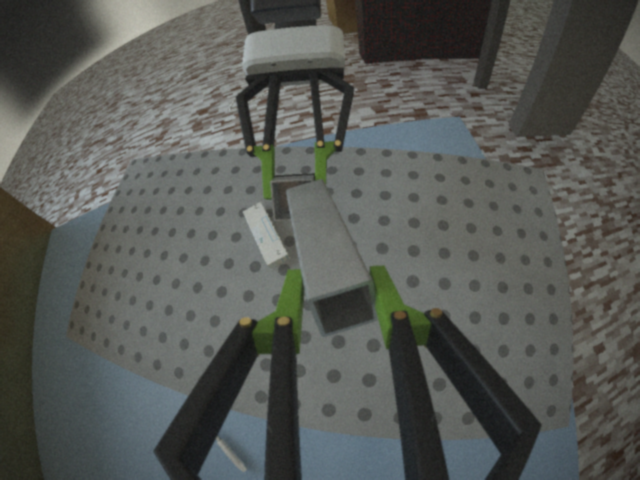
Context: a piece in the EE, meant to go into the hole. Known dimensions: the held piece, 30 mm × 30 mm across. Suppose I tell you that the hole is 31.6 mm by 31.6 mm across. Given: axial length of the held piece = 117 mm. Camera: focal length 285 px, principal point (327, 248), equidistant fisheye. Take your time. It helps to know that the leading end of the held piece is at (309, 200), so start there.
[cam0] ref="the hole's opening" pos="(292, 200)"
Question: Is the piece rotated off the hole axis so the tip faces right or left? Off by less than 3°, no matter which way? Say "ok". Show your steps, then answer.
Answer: Tip at (309, 200)
50 mm back along its center line: (320, 234)
If it were straight, that would be at (302, 218)
The difference has a component of 16.7 px right
At about 1.58 px/mm, that's 16.7 / 1.58 = 10.6 mm
Its tail end leans asin(10.6 / 50) = 12° that way, so its tip points left
Answer: Left
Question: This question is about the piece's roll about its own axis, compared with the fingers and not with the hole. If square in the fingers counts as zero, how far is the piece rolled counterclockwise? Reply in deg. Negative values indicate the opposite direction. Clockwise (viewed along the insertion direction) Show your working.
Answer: Across its tip, its midline runs from (290, 206) to (327, 195)
Square in the fingers, that would run from (290, 203) to (327, 198)
So it's rolled about 11° counterclockwise
Answer: 11
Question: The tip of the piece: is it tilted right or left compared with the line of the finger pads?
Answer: Left
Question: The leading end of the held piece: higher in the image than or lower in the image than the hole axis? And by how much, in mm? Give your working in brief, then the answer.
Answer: Tip at (309, 200), hole at (292, 200)
Gap along the axis ≈ 6.1 mm
Pushed straight in, it lands at (309, 198)
Its miss has a component of 1.5 px up in the image
Scale that way ≈ 1.19 px/mm
Offset = 1.5 / 1.19 = 1.3 mm
Answer: 1.3 mm higher
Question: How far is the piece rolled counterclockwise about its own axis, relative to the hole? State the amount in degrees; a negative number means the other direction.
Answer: 12
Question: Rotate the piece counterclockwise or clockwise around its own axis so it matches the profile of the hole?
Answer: Clockwise
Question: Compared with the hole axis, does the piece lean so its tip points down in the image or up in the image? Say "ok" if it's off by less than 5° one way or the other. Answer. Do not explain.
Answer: Up
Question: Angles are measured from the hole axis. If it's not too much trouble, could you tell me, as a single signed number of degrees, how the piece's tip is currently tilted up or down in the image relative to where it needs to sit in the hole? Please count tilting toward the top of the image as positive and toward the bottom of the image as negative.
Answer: +13°
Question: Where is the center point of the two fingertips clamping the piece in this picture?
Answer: (336, 277)
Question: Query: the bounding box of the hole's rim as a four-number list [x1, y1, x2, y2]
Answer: [272, 180, 312, 219]
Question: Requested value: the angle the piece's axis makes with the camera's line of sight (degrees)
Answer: 27
